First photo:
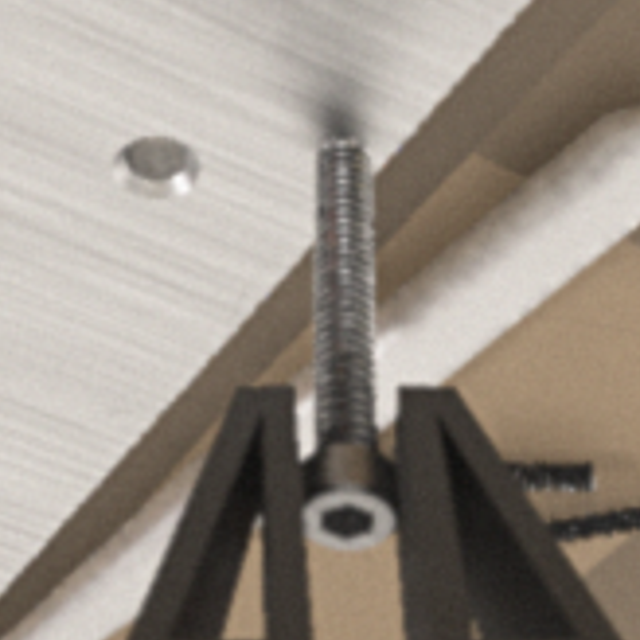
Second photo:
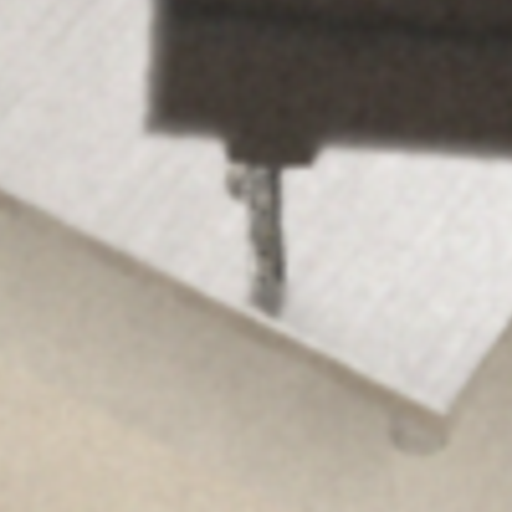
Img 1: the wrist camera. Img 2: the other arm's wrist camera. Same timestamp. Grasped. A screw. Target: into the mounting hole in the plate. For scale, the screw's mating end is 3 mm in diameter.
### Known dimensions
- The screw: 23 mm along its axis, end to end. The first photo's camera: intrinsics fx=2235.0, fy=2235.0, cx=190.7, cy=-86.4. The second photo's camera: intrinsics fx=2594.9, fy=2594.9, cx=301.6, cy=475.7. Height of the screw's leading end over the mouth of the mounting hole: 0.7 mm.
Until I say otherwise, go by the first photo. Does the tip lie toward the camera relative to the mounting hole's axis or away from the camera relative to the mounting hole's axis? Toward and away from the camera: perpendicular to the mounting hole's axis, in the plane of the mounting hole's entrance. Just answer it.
Toward

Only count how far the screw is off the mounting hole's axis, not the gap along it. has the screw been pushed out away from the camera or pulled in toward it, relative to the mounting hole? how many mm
pulled in toward the camera, 1.2 mm

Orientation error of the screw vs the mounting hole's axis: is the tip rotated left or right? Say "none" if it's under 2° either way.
Right

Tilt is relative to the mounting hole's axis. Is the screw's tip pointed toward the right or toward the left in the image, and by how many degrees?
Toward the right, 3°

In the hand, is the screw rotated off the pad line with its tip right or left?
Right

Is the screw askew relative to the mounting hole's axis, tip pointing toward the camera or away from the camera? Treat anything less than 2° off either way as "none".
none
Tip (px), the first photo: (343, 156)
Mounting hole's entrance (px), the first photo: (156, 168)
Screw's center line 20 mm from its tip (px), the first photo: (346, 469)
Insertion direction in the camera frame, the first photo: [0.00, -0.62, 0.79]
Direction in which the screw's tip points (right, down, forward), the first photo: [0.05, -0.61, 0.79]
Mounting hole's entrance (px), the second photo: (253, 181)
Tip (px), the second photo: (268, 279)
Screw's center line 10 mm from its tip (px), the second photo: (264, 193)
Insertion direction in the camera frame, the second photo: [0.02, 0.52, 0.86]
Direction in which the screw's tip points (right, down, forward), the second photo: [0.02, 0.55, 0.83]
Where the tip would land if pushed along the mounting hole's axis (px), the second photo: (269, 284)
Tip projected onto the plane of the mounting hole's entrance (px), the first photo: (342, 146)
